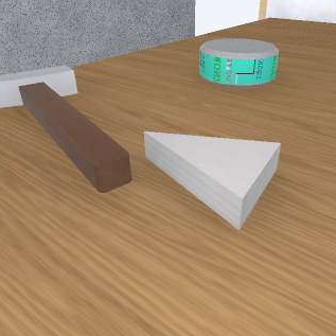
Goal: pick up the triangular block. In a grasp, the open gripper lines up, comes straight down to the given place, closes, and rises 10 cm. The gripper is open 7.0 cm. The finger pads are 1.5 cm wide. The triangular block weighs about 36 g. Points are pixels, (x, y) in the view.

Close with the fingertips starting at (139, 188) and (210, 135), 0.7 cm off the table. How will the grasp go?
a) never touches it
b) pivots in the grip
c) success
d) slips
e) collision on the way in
c
